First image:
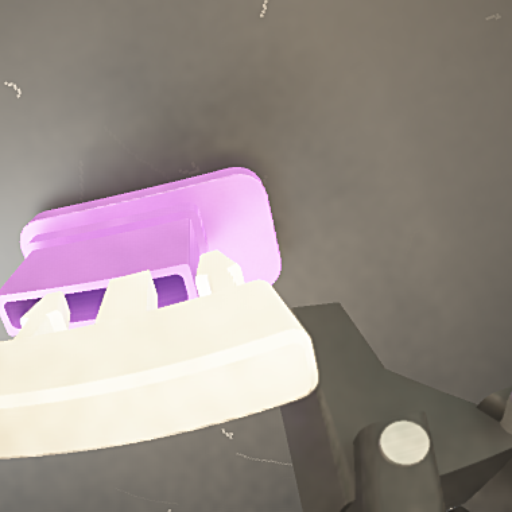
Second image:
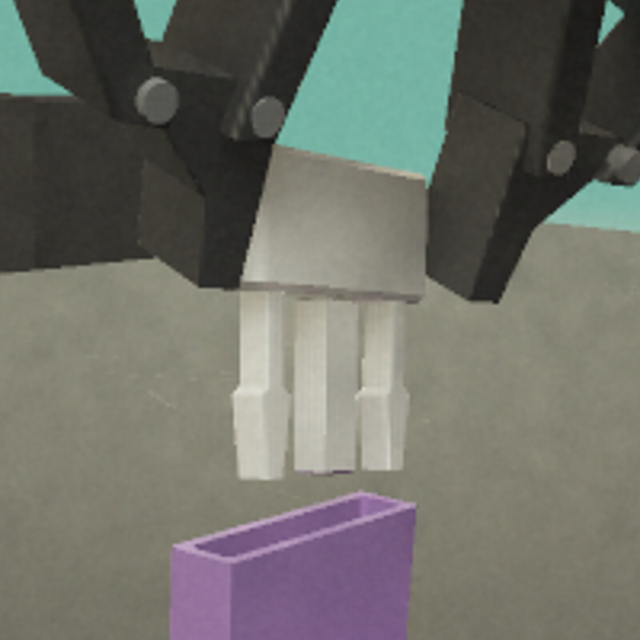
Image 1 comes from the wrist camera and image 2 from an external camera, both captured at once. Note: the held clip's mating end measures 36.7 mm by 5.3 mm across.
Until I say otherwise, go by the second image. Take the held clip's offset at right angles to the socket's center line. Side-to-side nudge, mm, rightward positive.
-2.7 mm
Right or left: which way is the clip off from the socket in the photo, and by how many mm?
Right, 2.7 mm
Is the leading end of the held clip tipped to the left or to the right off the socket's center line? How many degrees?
3° right
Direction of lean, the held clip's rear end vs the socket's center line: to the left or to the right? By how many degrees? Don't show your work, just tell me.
3° left
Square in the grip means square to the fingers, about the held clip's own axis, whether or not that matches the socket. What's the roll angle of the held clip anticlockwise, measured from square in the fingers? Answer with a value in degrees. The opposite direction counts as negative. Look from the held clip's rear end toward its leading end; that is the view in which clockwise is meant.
15
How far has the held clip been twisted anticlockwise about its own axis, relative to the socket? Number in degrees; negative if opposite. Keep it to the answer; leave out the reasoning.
1
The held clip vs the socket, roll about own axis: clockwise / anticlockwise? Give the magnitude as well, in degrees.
1° anticlockwise
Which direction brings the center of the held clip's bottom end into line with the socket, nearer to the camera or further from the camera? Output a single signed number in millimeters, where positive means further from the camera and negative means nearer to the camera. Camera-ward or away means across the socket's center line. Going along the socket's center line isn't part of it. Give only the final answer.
-11.3
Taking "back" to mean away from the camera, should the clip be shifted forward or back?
forward
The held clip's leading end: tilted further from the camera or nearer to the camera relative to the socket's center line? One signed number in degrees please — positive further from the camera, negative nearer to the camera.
-11
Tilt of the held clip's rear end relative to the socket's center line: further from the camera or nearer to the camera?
Further
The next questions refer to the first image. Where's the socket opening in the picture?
(91, 305)
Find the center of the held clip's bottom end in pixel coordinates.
(133, 287)
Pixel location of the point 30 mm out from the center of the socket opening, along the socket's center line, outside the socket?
(48, 405)
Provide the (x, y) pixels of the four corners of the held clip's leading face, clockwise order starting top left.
(44, 294), (219, 248), (226, 275), (53, 319)
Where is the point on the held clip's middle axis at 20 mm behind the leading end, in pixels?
(126, 331)
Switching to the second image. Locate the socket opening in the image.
(301, 524)
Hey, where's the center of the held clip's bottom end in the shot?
(324, 473)
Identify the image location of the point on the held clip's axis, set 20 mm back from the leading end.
(326, 326)
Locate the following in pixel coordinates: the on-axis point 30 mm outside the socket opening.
(315, 296)
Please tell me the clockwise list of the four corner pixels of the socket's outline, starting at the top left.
(188, 546), (363, 495), (402, 504), (229, 558)
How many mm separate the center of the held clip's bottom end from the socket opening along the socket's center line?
4.4 mm
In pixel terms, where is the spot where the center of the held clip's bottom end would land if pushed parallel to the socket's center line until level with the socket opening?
(322, 504)
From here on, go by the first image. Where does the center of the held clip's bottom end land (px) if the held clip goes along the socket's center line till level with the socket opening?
(136, 276)
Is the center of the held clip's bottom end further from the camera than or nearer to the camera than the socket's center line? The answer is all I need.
Nearer
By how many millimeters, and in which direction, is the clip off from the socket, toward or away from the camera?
9.7 mm toward the camera
